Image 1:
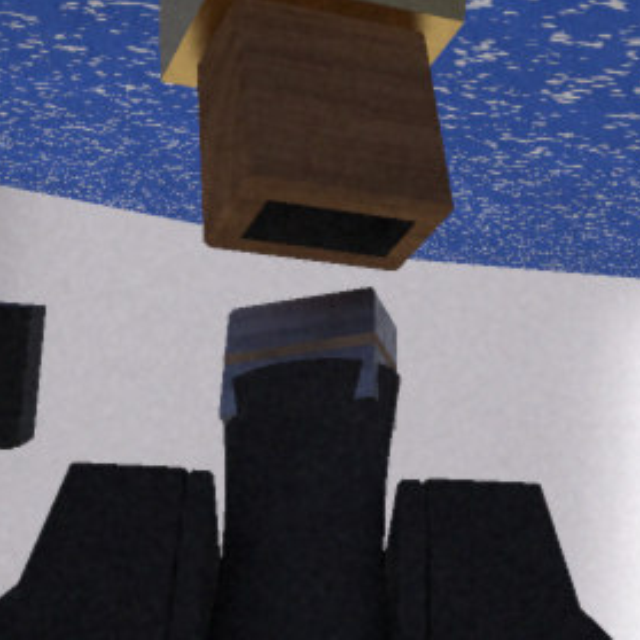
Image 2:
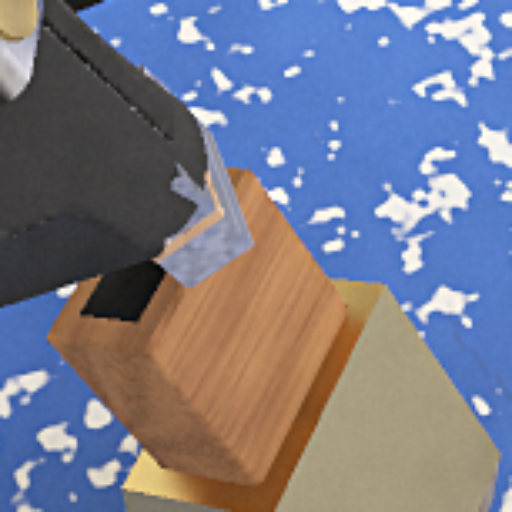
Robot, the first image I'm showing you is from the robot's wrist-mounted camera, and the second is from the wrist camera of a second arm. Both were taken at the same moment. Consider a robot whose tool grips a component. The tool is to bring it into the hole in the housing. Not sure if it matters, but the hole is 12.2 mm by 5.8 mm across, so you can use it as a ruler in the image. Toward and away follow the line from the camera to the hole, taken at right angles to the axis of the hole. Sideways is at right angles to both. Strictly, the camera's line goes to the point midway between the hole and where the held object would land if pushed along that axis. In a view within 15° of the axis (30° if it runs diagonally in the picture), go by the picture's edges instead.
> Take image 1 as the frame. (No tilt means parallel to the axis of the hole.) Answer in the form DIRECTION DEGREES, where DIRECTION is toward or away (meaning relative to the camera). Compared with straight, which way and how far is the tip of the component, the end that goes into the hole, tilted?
away 5
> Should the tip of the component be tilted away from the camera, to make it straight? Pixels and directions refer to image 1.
No
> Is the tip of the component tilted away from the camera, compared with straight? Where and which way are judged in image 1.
Yes
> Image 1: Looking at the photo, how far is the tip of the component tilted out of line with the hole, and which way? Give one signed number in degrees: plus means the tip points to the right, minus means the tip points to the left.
7°
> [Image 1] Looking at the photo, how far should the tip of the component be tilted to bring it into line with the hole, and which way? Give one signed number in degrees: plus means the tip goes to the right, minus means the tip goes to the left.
-7°
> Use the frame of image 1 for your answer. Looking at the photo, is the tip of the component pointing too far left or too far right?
It's pointing too far right.
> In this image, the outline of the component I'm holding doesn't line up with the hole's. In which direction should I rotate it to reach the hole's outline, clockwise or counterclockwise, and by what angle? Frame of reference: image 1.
Clockwise, 43°.
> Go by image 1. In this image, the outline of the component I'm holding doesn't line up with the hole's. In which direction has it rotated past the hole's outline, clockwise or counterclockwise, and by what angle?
Counterclockwise, 43°.
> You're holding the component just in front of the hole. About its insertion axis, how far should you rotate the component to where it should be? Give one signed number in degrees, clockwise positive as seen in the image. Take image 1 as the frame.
+43°
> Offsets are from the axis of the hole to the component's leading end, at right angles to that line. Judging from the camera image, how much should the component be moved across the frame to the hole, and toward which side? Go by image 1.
1.8 mm toward the right
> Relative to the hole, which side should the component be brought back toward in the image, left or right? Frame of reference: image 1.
Right
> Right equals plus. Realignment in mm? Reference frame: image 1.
1.8 mm
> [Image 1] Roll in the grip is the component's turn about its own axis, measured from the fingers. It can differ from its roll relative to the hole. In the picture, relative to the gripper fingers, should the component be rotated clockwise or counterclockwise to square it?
It should be rotated clockwise.
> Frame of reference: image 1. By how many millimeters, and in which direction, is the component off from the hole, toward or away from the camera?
6.7 mm away from the camera
